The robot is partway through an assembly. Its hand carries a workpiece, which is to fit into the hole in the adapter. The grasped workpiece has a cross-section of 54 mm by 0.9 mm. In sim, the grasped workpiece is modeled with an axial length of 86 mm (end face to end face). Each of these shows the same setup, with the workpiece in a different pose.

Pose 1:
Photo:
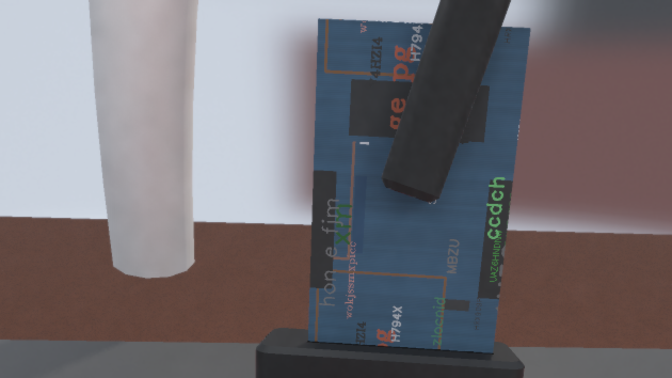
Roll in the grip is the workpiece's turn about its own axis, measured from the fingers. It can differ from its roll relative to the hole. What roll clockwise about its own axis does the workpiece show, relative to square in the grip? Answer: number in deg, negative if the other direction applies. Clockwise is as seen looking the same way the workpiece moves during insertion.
0.0
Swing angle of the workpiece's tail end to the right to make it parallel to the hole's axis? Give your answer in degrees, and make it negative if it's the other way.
0.0
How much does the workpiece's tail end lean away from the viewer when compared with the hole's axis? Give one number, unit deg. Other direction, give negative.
0.0
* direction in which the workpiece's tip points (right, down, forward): [-0.05, 0.98, 0.21]
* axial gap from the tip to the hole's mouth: 0.2 mm

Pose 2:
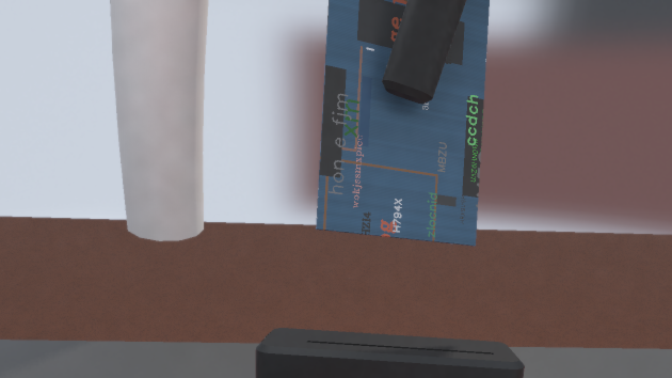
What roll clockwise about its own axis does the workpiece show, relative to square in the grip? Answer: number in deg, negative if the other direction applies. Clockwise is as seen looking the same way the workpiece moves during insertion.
-20.3
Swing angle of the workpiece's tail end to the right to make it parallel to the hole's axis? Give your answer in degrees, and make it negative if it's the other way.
+0.9
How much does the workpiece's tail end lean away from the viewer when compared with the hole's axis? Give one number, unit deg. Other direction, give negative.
+11.7
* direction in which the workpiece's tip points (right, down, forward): [-0.06, 1.00, 0.01]
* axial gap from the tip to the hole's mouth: 30.5 mm

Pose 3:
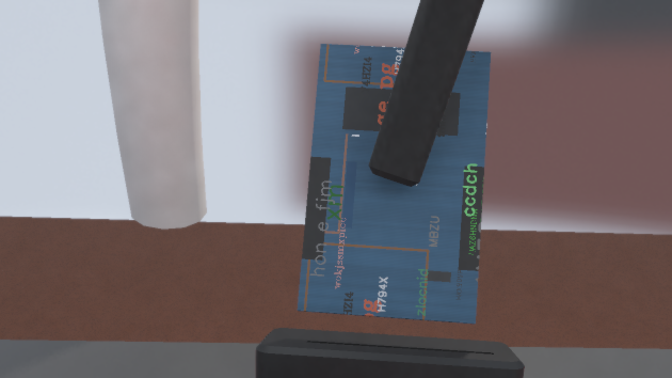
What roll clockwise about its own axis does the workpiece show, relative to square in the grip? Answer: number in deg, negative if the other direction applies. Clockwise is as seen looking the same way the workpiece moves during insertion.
+0.1
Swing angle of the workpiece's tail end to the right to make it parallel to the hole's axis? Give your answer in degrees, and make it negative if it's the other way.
-0.1
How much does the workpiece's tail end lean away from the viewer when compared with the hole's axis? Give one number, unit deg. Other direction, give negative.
+16.9
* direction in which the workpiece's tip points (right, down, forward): [-0.08, 0.99, -0.08]
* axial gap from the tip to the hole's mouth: 7.3 mm

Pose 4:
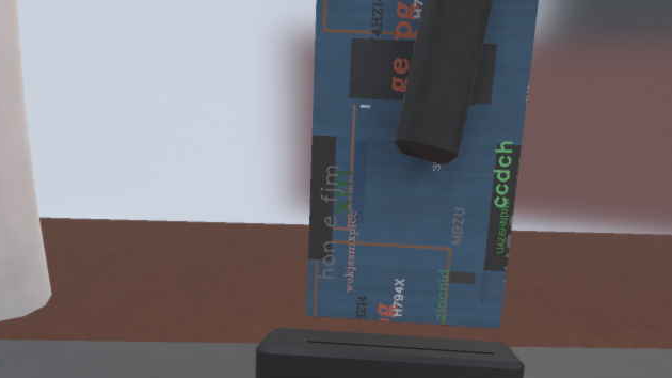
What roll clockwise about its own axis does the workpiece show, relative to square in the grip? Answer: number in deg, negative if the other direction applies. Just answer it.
+20.3
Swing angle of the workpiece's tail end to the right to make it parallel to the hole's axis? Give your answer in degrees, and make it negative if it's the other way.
0.0
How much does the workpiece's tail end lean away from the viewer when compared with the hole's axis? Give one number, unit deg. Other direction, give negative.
0.0
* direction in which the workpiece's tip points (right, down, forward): [-0.05, 0.98, 0.21]
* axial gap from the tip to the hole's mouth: 8.7 mm

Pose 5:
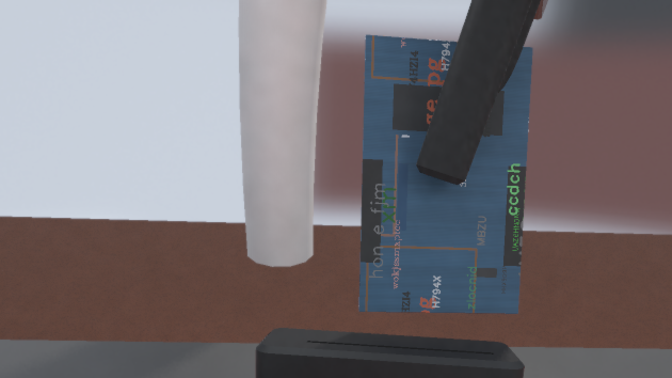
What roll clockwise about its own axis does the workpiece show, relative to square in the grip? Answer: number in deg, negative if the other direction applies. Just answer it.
-24.1
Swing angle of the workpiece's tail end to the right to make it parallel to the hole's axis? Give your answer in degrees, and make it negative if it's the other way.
+2.6
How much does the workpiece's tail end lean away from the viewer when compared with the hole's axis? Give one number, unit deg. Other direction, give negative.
+6.4
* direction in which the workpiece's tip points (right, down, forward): [-0.02, 1.00, 0.09]
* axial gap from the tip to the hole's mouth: 6.6 mm

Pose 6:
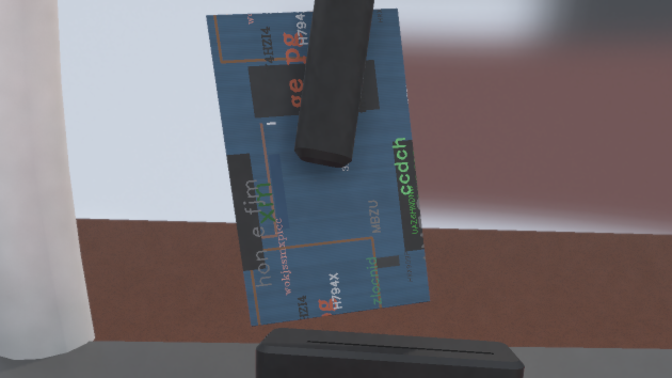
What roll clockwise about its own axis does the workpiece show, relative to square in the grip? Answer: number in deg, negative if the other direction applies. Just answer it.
0.0
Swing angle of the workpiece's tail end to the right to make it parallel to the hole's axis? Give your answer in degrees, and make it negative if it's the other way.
+10.4
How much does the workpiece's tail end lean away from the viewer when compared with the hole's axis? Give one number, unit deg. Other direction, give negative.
+6.6
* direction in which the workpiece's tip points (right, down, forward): [0.12, 0.99, 0.09]
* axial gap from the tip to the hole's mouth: 8.2 mm

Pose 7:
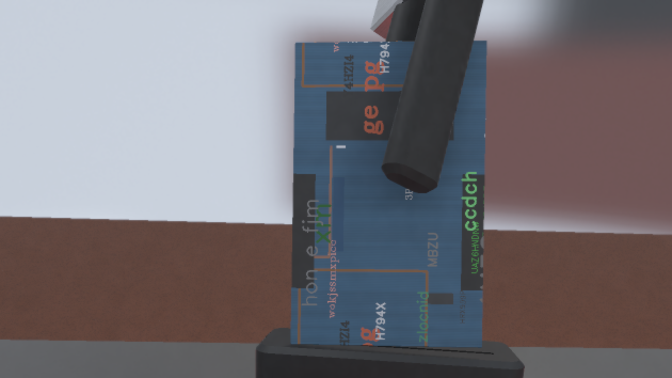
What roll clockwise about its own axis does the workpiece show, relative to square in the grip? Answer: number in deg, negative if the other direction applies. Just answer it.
+31.1
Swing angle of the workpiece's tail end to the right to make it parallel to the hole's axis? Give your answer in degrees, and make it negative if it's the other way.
+3.1
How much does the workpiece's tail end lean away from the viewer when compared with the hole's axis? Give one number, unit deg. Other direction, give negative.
+11.8
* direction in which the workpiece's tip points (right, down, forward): [-0.02, 1.00, 0.00]
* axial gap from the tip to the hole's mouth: 1.5 mm
